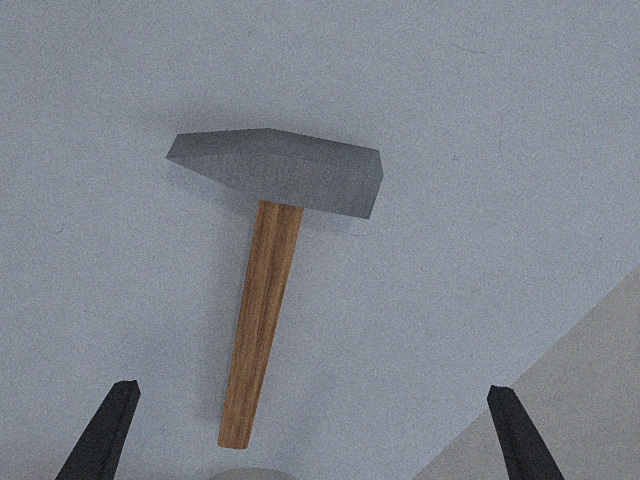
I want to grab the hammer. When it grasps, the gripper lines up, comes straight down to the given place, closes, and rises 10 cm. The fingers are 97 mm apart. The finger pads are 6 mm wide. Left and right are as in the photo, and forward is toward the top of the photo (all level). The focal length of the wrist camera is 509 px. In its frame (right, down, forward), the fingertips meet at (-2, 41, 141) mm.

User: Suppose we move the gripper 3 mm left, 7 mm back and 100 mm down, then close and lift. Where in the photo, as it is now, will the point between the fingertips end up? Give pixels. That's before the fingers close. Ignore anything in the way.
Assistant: (310, 209)

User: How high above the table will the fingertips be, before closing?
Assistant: 19 mm

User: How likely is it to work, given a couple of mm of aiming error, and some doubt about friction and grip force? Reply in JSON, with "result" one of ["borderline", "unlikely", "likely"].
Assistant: {"result": "unlikely"}
